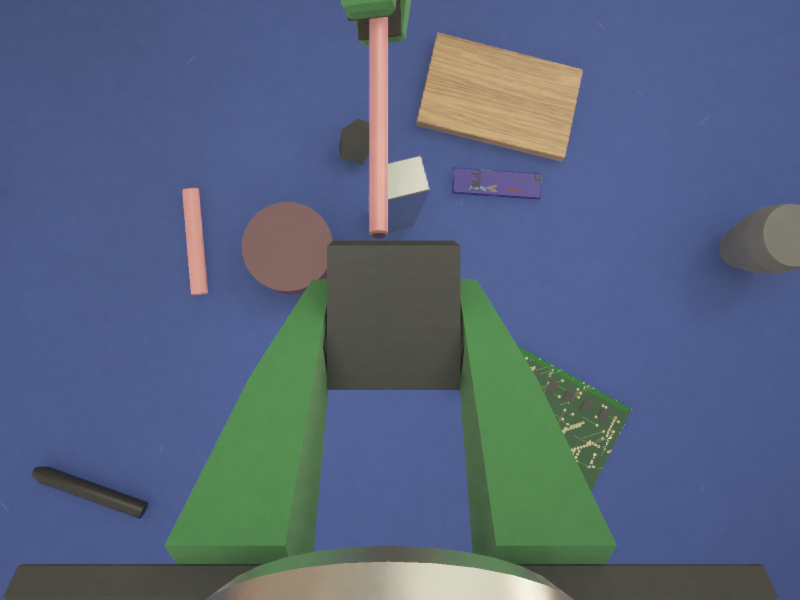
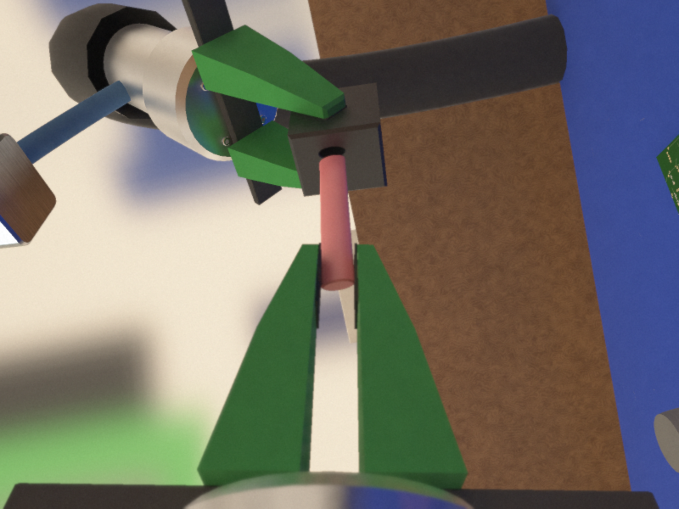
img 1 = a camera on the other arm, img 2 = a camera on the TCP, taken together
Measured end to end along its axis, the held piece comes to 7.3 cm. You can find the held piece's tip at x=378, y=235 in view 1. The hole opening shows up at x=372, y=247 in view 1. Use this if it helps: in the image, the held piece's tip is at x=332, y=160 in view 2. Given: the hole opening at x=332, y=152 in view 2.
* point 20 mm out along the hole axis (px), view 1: x=372, y=176
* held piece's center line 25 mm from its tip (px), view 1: x=378, y=149
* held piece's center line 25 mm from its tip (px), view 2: x=333, y=195
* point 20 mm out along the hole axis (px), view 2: x=331, y=180
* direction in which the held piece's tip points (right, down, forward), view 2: [-0.04, -0.70, 0.71]
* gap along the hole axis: 3.2 mm
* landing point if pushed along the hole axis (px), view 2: x=332, y=155
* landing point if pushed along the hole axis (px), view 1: x=378, y=246

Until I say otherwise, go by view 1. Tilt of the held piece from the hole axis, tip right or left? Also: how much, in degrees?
0°

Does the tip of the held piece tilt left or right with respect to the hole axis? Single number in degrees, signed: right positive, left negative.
0

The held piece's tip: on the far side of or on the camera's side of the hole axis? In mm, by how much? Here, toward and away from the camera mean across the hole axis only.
0.2 mm to the camera's side

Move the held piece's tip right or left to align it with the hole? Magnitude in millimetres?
1.6 mm left

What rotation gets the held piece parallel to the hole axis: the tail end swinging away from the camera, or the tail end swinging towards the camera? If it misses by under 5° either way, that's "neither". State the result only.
neither

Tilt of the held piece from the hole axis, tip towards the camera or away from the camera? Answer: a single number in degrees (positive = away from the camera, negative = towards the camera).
-2

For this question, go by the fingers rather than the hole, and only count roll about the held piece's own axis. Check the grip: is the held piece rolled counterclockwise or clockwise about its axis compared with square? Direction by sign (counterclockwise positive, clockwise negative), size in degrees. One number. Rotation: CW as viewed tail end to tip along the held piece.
13
